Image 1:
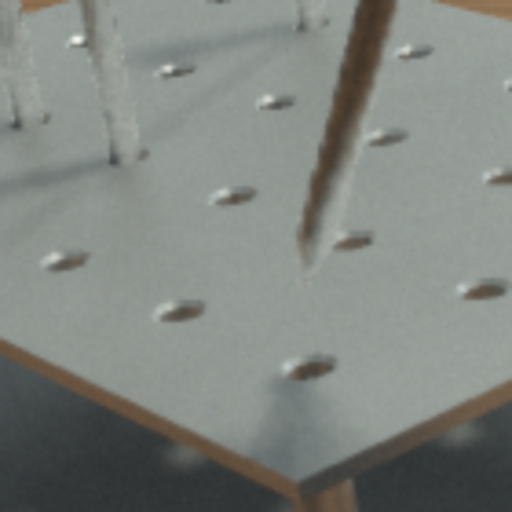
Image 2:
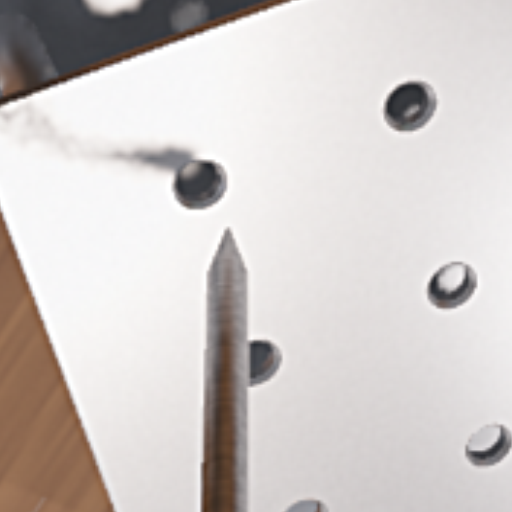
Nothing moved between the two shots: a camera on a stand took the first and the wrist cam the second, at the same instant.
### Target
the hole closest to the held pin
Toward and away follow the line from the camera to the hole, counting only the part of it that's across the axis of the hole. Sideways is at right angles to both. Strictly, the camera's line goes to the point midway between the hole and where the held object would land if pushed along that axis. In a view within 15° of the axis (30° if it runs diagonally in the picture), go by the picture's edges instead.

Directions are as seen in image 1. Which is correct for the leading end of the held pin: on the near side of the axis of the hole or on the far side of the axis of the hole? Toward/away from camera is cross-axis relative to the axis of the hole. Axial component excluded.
far side

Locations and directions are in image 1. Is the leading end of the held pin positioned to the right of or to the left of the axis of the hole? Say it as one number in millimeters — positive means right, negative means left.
0

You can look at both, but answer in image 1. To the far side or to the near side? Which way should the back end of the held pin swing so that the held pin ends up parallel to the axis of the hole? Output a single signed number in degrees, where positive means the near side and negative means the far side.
-10

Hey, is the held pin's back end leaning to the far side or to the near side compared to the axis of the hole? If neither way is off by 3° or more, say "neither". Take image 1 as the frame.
near side

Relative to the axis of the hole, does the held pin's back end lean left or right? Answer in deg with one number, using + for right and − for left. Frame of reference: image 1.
21
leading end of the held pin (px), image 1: [301, 287]
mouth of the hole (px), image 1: [309, 366]
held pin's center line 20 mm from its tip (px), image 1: [361, 67]
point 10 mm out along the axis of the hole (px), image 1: [290, 252]
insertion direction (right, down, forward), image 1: [0.08, 0.90, 0.42]
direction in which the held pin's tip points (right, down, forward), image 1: [-0.30, 0.82, 0.48]
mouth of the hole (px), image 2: [200, 184]
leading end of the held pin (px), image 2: [228, 229]
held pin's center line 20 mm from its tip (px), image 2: [225, 439]
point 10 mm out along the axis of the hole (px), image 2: [234, 244]
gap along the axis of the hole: 7 mm
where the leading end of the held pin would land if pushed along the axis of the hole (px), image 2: [205, 190]
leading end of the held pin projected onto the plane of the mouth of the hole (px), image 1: [313, 362]

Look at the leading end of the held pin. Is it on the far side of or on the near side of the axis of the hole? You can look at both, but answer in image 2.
far side

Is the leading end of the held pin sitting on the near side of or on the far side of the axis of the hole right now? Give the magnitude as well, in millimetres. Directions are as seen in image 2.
far side, 1 mm
